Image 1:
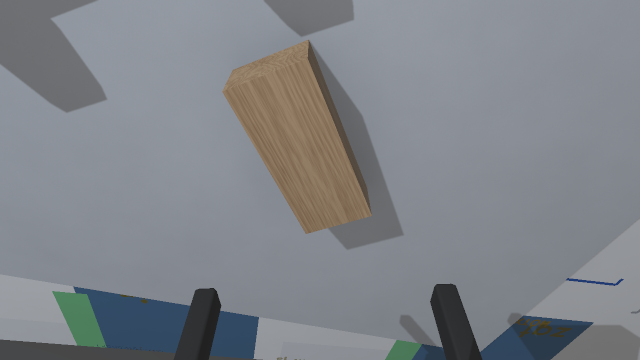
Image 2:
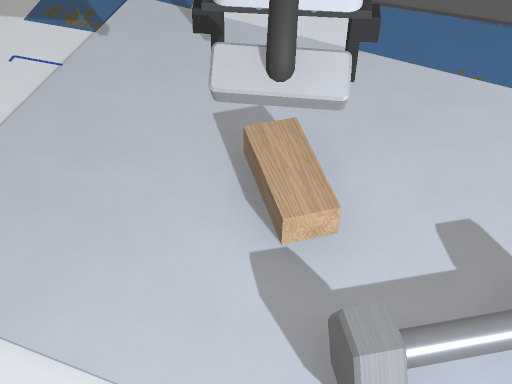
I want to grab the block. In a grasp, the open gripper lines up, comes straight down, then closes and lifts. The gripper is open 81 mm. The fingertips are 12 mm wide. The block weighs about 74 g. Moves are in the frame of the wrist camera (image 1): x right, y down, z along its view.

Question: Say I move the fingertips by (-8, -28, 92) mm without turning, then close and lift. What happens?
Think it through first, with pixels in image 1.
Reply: Open fingertips: (248, 205) and (374, 202)
Their height above the table: 14 mm
Way in: clear.
The fingers overlap it by 13 mm from their tips.
Width at the pads: 45 mm
Once gripped, the pads press on it about 5° from head-on.
Weight: about 74 g
Center of mass: (307, 147), 45 mm horizontally from the middle of where it's gripped
The pads can hold that.
Answer: It's held firmly, and lifts cleanly.

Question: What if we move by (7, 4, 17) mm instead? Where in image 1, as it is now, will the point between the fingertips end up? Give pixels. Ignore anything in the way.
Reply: (340, 288)

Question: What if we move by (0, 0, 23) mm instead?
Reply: (324, 276)
